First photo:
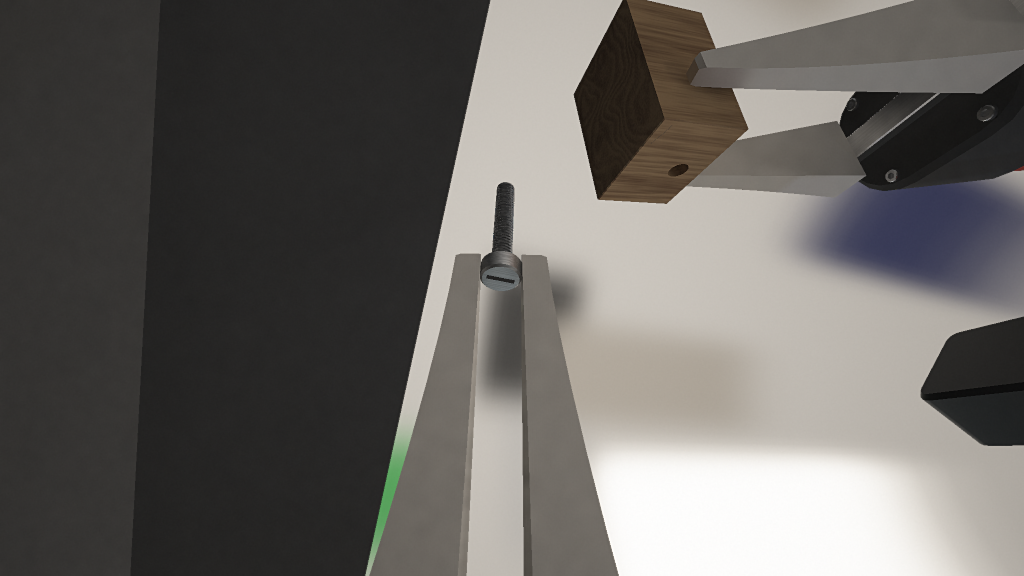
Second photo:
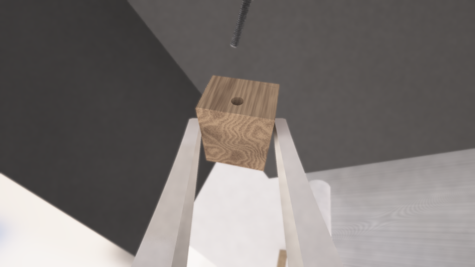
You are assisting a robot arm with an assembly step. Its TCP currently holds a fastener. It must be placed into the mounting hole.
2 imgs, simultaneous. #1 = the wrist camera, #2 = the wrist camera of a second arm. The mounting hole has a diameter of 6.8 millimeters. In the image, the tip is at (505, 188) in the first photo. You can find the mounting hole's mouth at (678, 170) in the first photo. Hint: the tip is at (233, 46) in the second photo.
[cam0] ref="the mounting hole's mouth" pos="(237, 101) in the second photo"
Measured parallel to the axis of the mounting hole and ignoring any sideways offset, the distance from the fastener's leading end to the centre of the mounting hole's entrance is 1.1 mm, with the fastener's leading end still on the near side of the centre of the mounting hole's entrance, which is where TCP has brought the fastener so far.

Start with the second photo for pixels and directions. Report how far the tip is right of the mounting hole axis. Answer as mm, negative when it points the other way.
-2.1
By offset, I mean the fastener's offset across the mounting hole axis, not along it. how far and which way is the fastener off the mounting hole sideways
2.1 mm left
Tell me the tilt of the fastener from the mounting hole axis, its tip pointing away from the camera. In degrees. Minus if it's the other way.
-10
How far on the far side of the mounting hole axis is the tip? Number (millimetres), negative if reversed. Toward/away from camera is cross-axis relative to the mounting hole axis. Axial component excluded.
58.7
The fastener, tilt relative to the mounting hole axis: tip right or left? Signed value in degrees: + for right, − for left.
-17
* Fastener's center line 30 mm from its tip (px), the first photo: (501, 256)
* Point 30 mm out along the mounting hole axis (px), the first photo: (703, 249)
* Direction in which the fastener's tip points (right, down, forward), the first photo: [0.03, -0.78, 0.62]
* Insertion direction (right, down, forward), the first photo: [-0.12, -0.93, 0.35]
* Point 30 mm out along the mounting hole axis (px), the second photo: (237, 45)
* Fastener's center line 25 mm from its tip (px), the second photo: (245, 7)
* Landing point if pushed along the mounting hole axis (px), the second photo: (233, 47)
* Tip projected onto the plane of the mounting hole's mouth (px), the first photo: (505, 186)
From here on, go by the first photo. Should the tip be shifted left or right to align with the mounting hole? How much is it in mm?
Right, 55.6 mm
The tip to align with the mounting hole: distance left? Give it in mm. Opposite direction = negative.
-55.6
